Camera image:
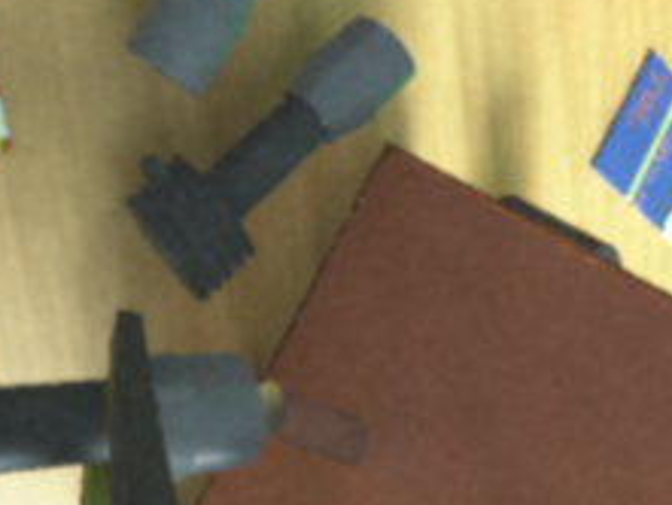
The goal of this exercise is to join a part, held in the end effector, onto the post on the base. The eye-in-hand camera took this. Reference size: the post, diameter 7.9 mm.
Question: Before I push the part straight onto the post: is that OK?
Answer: No. Swing the part's back end 18° toward the top of the picture and 11° nearer to the camera, pivoting on its leading end. Move the part 1.5 mm toward the top of the picture and 0.9 mm further from the camera. Then guide it straight on.
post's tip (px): (268, 408)
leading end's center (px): (236, 407)
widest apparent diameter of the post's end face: 54 px
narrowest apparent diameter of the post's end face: 35 px
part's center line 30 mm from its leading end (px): (71, 422)
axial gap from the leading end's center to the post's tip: 8.5 mm
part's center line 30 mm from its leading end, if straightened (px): (101, 356)
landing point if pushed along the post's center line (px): (270, 419)
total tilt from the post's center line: 21°
